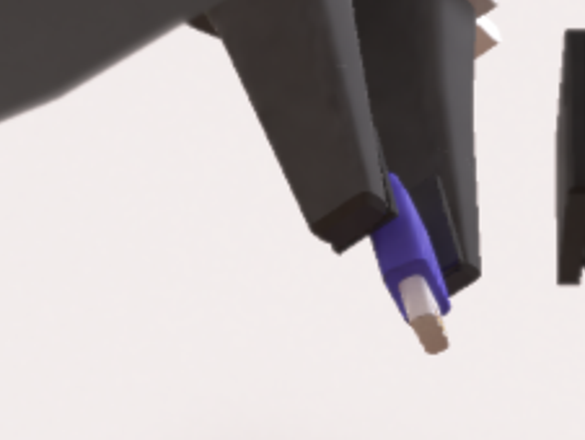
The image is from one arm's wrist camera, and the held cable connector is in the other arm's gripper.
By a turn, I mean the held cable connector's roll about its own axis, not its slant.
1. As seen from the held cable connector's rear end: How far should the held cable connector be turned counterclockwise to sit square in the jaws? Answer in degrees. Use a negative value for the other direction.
-19

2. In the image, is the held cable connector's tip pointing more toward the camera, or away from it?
Toward
